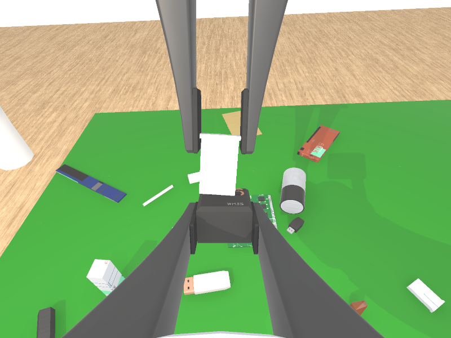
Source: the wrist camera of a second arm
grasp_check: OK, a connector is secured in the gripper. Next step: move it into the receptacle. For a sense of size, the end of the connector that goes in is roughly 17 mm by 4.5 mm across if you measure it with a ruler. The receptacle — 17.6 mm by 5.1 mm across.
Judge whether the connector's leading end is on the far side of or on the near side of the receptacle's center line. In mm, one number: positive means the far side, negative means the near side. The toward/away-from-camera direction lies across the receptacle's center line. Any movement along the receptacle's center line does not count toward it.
-15.7

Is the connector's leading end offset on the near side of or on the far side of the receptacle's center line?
Near side

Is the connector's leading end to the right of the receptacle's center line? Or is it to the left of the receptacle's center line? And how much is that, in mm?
Left, 3.8 mm

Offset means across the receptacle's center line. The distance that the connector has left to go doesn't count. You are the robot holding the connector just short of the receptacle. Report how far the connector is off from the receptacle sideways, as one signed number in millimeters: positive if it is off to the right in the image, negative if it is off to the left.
-3.8 mm

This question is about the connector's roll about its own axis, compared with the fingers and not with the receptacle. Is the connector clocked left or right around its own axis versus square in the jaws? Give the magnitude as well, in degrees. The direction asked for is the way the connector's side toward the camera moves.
0°

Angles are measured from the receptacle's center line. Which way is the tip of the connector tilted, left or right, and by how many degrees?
Left, 4 degrees

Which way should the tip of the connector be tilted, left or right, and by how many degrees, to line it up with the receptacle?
Right, 4 degrees

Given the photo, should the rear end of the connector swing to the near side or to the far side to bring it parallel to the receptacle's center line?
Near side

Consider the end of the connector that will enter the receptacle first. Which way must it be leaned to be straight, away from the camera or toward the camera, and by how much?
Away from the camera, 7°

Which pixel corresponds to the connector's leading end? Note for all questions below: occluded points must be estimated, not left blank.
(217, 193)

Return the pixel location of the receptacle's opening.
(224, 193)

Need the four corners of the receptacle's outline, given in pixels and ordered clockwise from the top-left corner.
(208, 191), (240, 191), (240, 195), (208, 195)

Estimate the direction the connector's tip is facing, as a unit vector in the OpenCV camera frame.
[-0.06, 0.97, 0.23]

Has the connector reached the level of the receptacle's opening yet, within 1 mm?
No

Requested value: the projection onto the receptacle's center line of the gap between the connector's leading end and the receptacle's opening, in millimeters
7.6 mm

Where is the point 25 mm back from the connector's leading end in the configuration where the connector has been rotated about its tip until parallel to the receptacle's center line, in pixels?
(216, 143)

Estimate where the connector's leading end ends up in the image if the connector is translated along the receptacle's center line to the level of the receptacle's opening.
(217, 207)

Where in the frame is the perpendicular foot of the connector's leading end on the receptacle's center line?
(224, 180)
